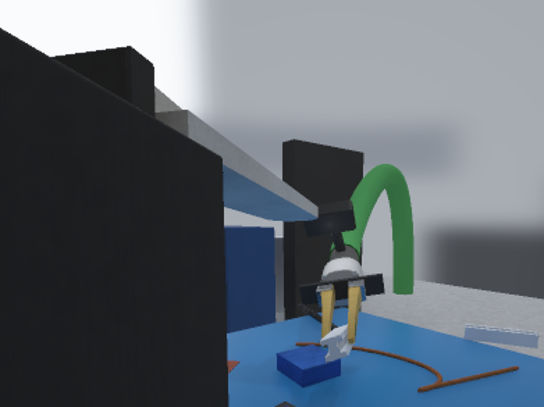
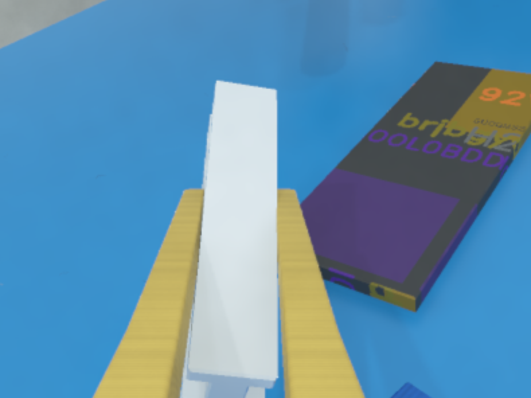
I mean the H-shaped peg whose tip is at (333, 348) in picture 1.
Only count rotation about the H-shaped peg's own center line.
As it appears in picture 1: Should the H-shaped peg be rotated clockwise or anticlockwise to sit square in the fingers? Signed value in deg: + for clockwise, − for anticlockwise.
10
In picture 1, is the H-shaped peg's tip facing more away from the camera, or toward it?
Toward
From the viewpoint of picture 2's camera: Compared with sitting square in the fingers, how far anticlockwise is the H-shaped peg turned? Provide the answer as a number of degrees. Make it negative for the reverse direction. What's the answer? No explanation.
-10
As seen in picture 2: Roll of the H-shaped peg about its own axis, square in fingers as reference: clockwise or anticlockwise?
Clockwise
